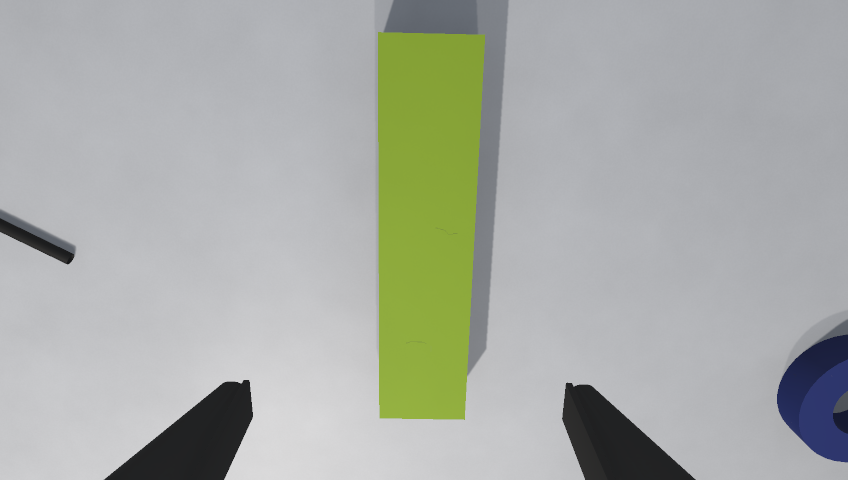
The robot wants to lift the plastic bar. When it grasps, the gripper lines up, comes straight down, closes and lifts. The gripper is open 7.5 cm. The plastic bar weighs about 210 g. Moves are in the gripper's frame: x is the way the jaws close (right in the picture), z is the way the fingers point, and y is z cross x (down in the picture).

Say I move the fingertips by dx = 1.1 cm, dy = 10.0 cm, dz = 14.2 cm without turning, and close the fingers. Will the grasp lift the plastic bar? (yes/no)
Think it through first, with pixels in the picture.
Open fingertips: [364, 403] and [503, 404]
Their height above the table: 0.9 cm
Way in: clear.
The fingers overlap it by 2.1 cm from their tips.
They only catch its edge, so the first finger pushes it aside.
Answer: no

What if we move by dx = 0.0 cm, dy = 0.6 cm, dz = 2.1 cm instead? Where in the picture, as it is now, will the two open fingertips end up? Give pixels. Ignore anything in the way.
[274, 372] and [544, 374]

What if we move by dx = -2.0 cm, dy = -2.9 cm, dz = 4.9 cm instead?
[225, 221] and [470, 223]
